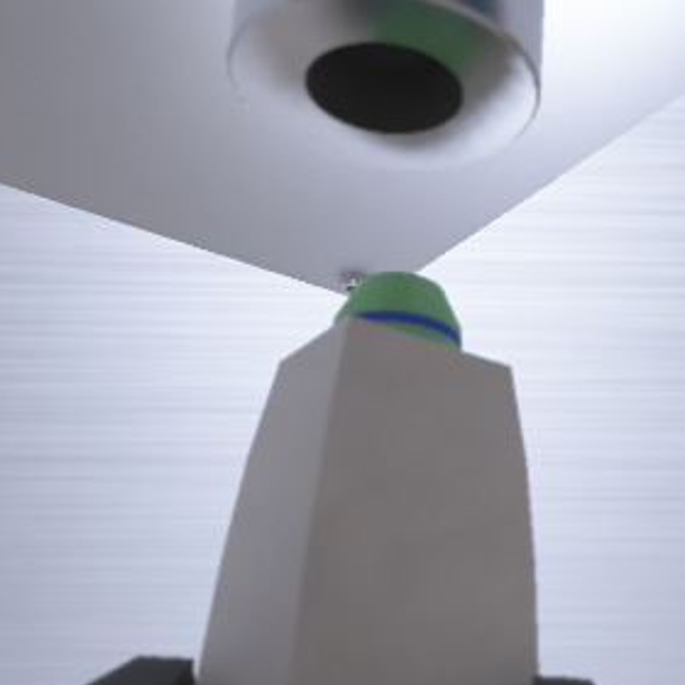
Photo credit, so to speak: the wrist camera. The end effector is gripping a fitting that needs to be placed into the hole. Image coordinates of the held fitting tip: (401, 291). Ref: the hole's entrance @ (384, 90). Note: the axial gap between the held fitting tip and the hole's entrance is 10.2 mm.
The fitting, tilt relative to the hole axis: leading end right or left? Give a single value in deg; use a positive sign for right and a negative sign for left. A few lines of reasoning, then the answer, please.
Leading end at (401, 291)
30 mm back along its center line: (368, 654)
If it were straight, that would be at (368, 654)
The difference has a component of 0.0 px right
At about 13.44 px/mm, that's 0.0 / 13.44 = 0.0 mm
Its rear end leans asin(0.0 / 30) = 0° that way
So: 0

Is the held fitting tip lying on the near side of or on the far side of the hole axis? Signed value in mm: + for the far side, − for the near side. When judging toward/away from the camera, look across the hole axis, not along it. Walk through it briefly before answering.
Leading end at (401, 291), hole at (384, 90)
Gap along the axis ≈ 10.2 mm
Pushed straight in, it lands at (410, 182)
Its miss has a component of 88.0 px to the far side
Scale that way ≈ 6.7 px/mm
Offset = 88.0 / 6.7 = 13.1 mm
So: +13.1

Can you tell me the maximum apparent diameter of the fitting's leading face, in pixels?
88 px

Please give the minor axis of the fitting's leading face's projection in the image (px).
38 px

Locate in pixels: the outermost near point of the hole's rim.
(387, 42)

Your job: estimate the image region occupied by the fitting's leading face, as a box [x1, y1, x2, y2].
[357, 271, 444, 310]

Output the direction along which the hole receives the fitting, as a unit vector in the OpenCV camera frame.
[0.05, -0.94, 0.34]

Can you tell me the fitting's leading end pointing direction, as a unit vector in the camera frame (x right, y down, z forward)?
[0.05, -0.94, 0.34]

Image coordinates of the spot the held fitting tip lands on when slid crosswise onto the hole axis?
(372, 210)
